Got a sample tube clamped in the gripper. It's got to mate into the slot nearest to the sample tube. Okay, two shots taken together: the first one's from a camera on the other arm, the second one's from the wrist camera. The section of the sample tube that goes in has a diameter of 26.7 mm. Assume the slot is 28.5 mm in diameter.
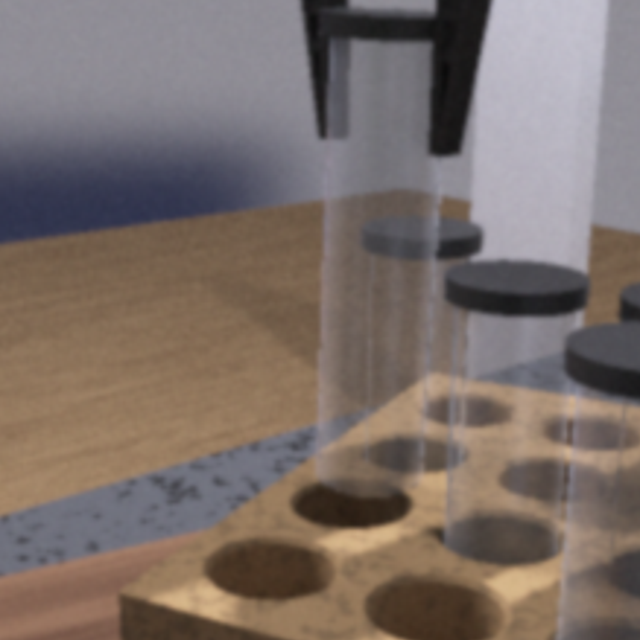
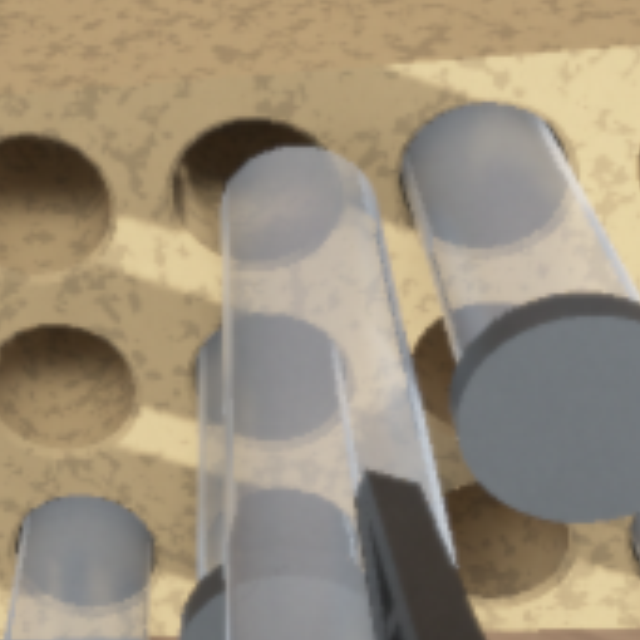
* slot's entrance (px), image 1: (351, 502)
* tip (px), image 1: (368, 477)
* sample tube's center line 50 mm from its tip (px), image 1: (378, 288)
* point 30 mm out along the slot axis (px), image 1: (353, 390)
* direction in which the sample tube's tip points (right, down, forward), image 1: [-0.04, 0.95, 0.32]
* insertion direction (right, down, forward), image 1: [-0.02, 0.95, 0.30]
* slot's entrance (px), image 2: (253, 195)
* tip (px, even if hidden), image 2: (298, 211)
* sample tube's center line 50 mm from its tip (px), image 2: (320, 404)
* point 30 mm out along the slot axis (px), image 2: (260, 291)
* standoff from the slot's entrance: 4 mm
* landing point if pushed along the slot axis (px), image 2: (296, 198)
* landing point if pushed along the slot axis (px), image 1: (368, 493)

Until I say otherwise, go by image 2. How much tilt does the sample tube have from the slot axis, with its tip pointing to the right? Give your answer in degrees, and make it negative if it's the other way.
1

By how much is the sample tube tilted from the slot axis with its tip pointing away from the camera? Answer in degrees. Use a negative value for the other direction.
-2

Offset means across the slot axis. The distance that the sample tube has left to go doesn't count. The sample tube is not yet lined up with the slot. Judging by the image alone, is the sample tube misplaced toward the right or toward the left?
Toward the right

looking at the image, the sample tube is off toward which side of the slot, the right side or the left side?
the right side

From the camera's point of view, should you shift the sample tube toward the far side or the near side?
The near side
